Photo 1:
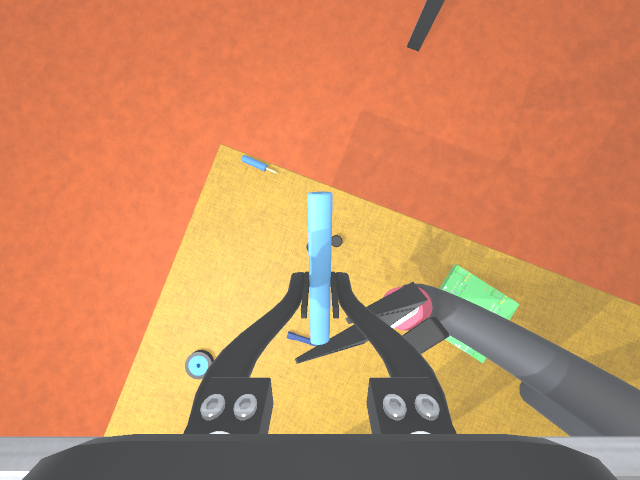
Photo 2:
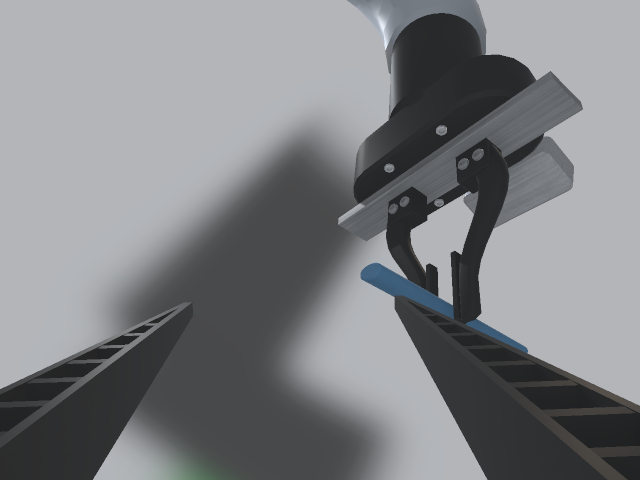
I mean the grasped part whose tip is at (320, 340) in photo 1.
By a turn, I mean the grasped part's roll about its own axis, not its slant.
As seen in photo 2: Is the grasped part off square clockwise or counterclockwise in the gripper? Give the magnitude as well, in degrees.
13° clockwise
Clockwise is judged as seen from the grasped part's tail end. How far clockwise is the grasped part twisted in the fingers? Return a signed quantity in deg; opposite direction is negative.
-13
